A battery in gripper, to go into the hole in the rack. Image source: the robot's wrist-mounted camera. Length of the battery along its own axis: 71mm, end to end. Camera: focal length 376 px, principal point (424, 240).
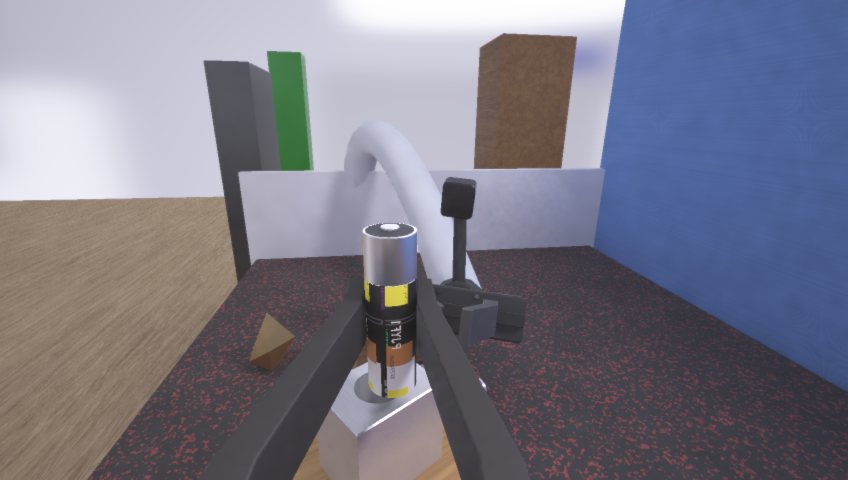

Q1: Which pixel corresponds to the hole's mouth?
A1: (379, 385)
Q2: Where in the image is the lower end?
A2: (392, 381)
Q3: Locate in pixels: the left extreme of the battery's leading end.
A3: (368, 383)
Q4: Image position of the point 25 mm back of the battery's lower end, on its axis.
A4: (391, 332)
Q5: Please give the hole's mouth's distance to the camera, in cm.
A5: 19.1 cm
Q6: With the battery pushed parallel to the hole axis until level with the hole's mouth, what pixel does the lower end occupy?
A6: (393, 398)
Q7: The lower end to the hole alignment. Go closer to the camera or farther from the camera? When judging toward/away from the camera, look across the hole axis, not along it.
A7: farther
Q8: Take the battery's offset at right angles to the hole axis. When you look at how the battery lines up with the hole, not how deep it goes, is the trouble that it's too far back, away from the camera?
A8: No
